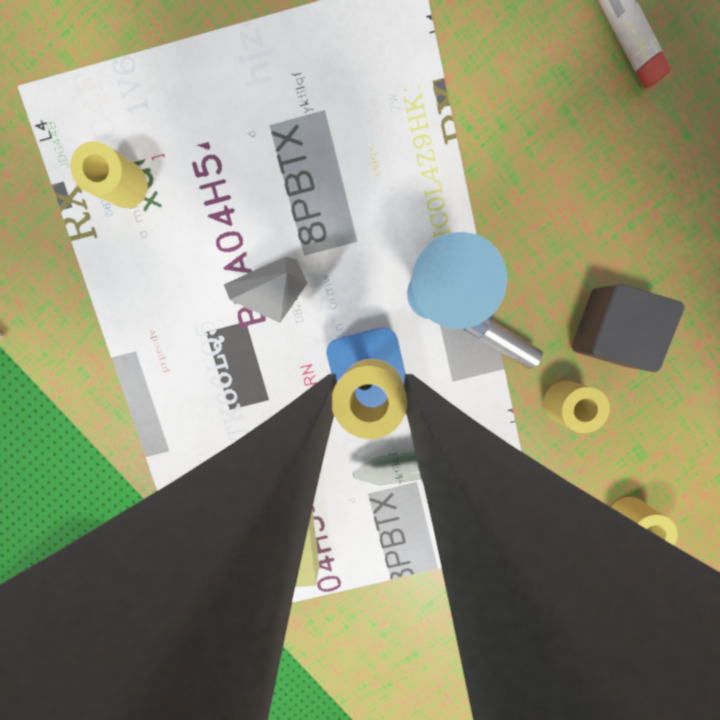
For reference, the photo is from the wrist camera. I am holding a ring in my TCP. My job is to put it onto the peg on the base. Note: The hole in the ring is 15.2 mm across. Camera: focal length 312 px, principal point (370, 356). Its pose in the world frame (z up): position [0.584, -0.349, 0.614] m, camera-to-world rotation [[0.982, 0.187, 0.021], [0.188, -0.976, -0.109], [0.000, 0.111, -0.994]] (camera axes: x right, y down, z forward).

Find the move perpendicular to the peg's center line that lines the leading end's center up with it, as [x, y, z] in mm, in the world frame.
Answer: [-4.0, 2.7, 0.0]
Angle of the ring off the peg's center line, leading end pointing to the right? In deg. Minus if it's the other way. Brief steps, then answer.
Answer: Leading end at (372, 390)
20 mm back along its center line: (369, 402)
If it were straight, that would be at (372, 401)
The difference has a component of 3.1 px to the left
At about 2.59 px/mm, that's 3.1 / 2.59 = 1.2 mm
Its back end leans asin(1.2 / 20) = 3° that way, so its leading end points to the right
=> 3
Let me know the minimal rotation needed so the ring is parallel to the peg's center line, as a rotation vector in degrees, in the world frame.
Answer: [-1, 3, 0]
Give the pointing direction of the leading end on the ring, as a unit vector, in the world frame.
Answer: [0.06, 0.02, -1.00]
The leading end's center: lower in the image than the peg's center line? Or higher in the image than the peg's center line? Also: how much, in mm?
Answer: Lower, 3.4 mm
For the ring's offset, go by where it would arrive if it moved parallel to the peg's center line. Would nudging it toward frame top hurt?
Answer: No
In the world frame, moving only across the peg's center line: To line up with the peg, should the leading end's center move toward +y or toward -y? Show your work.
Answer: Move to the right ≈ -3.5 mm, along [0.98, 0.19, 0.00]
Move toward the bottom of the picture ≈ -3.4 mm, along [0.19, -0.98, 0.00]
y: -3.5 × 0.19 + -3.4 × -0.98 = 2.7 mm
=> +y
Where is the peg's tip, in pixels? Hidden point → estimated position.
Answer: (364, 381)
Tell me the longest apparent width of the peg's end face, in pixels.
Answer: 17 px
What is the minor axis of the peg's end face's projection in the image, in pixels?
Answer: 17 px
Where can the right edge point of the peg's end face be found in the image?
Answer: (373, 381)
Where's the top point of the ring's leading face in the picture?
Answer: (372, 358)
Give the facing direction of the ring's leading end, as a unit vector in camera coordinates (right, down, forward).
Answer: [0.06, -0.12, 0.99]
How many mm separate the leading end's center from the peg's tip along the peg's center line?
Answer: Hard to tell from nearly end-on: about 0 to 12 mm. A side view would settle it.
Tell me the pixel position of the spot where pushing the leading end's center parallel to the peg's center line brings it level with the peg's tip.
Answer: (372, 389)
